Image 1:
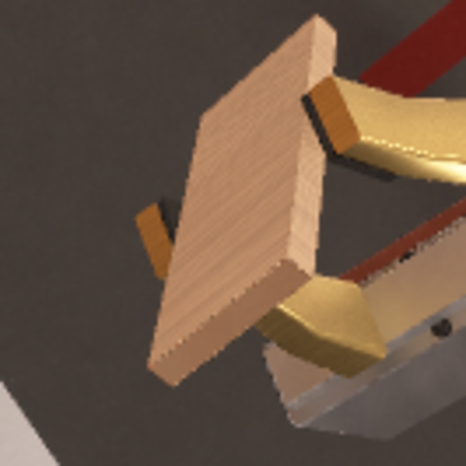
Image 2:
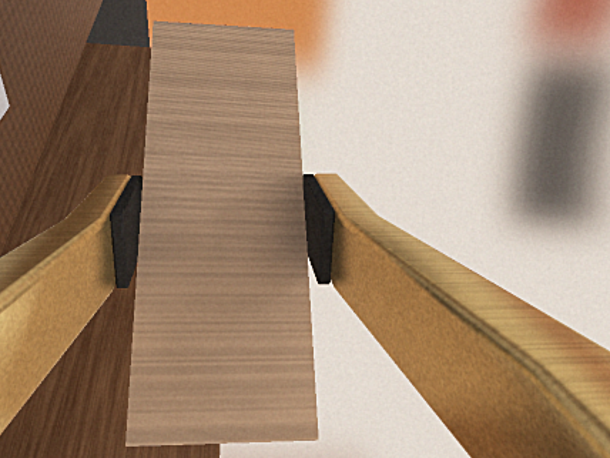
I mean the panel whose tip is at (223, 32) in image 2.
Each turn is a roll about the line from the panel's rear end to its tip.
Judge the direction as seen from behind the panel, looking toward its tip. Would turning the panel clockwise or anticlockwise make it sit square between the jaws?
anticlockwise

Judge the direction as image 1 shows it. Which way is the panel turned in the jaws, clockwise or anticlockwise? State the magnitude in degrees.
4.4 degrees anticlockwise

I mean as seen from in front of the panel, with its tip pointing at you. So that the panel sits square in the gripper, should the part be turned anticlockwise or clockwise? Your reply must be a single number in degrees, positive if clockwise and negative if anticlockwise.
4.4

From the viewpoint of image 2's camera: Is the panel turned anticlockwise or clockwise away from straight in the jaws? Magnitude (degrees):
4.4 degrees clockwise
